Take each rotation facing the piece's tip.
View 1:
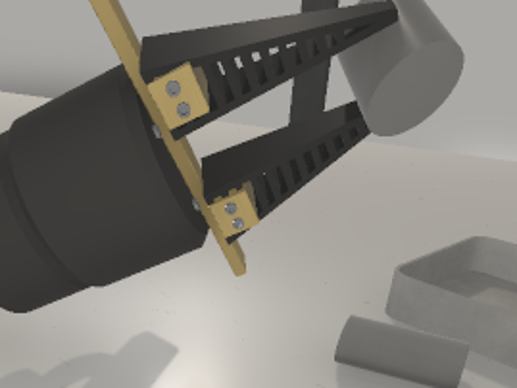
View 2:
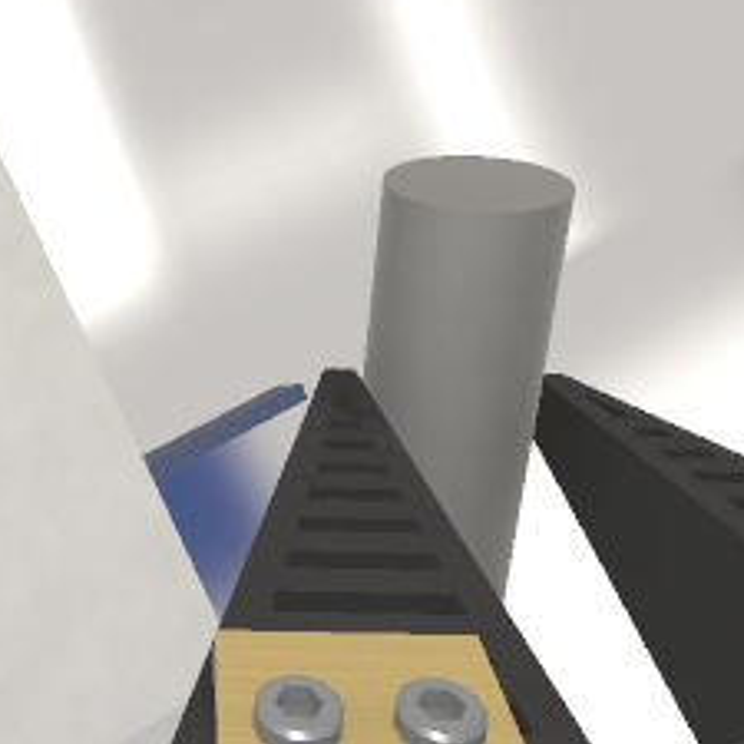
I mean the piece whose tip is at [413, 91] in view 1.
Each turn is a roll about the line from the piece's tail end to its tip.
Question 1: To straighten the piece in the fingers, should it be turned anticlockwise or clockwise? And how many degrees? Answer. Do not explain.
23° clockwise
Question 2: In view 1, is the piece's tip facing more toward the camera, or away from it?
toward
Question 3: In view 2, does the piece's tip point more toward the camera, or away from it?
away
